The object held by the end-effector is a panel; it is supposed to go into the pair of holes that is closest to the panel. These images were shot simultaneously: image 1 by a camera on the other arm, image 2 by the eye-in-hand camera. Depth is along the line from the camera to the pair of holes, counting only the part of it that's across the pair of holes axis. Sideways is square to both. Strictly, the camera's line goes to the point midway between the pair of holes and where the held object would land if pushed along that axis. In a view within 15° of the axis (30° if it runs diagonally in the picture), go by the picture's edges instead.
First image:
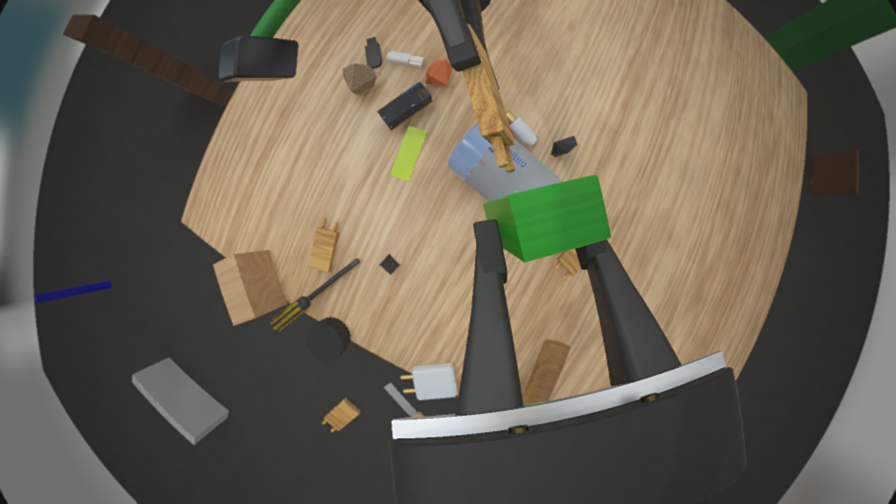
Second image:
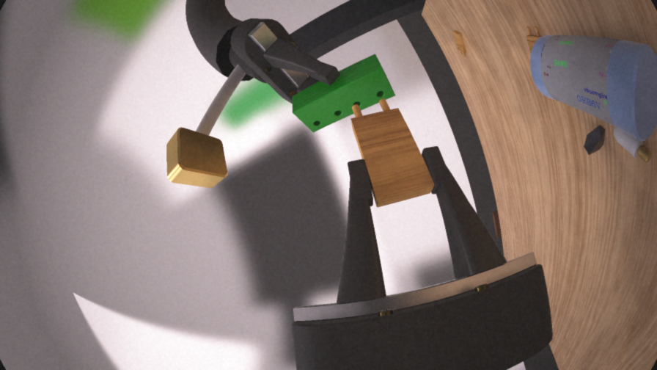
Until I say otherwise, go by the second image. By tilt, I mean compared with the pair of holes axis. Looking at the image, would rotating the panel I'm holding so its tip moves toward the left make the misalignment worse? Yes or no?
Yes
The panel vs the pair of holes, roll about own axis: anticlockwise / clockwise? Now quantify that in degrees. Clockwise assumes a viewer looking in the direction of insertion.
clockwise, 20°
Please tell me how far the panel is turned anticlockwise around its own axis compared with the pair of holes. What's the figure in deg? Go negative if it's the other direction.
-20
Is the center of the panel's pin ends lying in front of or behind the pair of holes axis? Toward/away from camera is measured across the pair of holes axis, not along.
in front
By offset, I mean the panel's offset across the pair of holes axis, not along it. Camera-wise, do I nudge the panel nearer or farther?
farther
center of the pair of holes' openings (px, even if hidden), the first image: (530, 191)
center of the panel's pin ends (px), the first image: (507, 169)
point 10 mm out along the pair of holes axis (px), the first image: (523, 166)
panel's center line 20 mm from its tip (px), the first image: (494, 121)
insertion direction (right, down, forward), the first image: [0.26, 0.96, 0.11]
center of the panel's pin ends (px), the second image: (368, 103)
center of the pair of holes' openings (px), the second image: (368, 99)
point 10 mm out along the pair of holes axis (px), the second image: (372, 110)
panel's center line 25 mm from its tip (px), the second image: (382, 136)
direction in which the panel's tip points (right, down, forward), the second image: [-0.18, -0.86, 0.47]
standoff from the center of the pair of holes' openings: 0.0102 m
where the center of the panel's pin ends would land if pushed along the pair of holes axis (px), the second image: (365, 92)
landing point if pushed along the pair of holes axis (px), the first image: (514, 195)
